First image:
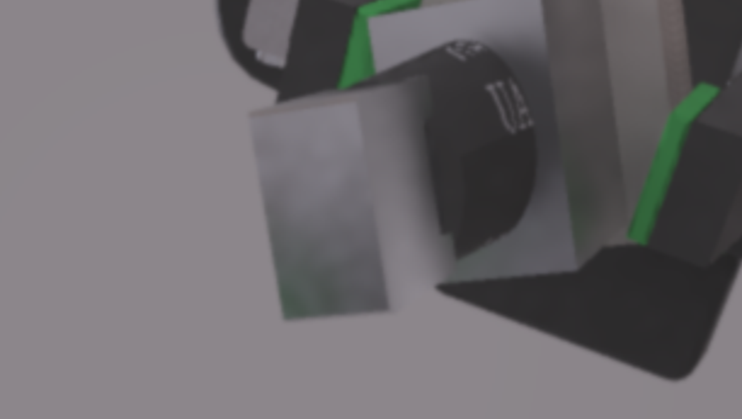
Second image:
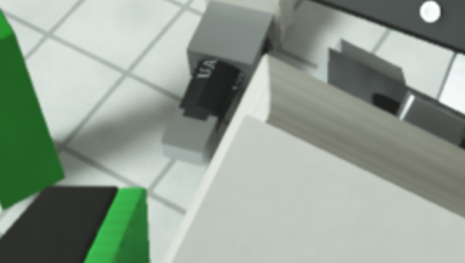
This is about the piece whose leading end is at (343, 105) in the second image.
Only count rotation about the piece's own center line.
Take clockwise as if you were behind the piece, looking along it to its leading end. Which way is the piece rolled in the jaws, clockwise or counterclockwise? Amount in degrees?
27° clockwise

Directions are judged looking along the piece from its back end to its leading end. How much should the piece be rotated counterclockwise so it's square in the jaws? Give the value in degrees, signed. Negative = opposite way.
27

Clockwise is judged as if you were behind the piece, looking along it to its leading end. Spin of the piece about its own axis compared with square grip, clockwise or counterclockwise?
clockwise
